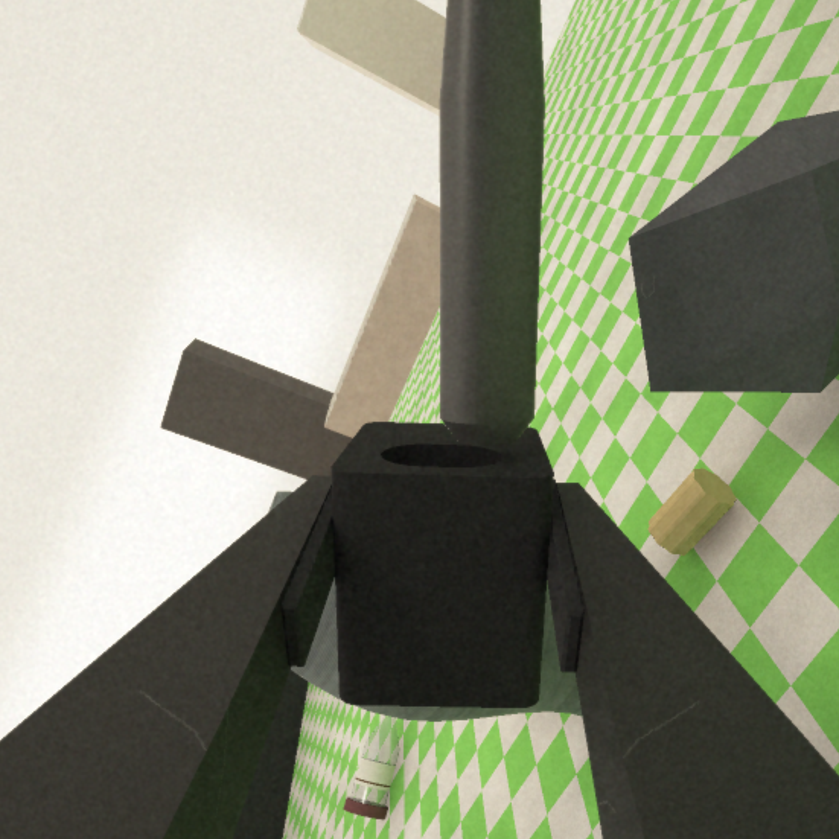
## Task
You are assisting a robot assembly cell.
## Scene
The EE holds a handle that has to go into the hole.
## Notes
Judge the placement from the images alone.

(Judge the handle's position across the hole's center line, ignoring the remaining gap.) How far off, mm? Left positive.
-7.5 mm
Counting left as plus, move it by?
7.5 mm
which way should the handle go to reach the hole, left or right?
left
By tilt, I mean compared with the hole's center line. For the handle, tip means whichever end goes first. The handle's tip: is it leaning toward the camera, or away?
toward
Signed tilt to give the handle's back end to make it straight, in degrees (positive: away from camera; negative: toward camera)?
-2°
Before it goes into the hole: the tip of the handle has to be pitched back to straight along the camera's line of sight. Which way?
Away from the lens
